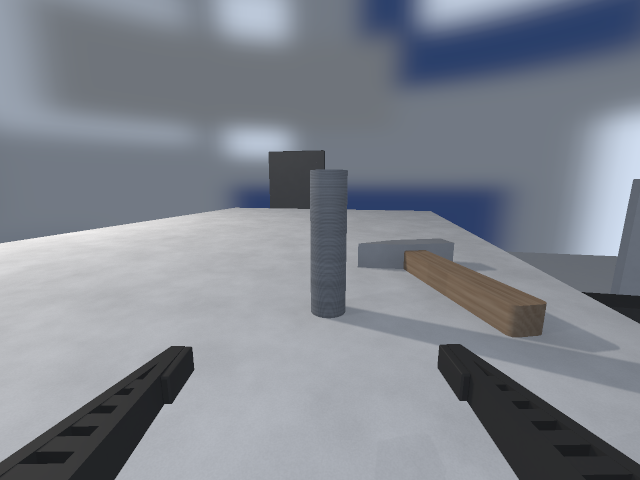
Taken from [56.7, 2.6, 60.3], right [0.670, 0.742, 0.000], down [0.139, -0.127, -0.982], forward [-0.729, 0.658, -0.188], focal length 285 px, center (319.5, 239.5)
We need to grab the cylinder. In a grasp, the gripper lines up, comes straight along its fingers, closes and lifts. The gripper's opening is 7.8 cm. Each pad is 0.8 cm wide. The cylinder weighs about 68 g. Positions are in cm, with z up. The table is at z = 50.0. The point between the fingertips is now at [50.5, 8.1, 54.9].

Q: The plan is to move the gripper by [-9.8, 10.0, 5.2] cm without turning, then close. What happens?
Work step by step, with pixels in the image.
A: Open fingertips: [279, 188] and [380, 188]
Their height above the table: 10.1 cm
Way in: clear.
The fingers overlap it by 1.3 cm from their tips.
Width at the pads: 2.8 cm
Once gripped, the pads press on it about 10° from head-on.
Weight: about 68 g
Center of mass: [328, 243]
The pads can hold that.
Answer: It's held firmly, and lifts cleanly.

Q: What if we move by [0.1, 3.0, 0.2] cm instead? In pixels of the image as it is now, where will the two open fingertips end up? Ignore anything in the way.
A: [276, 323] and [478, 322]

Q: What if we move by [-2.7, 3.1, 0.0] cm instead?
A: [242, 305] and [412, 304]

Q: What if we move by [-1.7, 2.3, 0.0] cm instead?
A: [236, 317] and [423, 316]

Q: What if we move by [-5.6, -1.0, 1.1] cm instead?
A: [122, 286] and [303, 285]

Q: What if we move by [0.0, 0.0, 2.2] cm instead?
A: [187, 291] and [443, 289]

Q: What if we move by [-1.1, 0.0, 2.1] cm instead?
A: [177, 287] and [411, 285]

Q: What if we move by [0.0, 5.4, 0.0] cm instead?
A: [319, 309] and [494, 308]
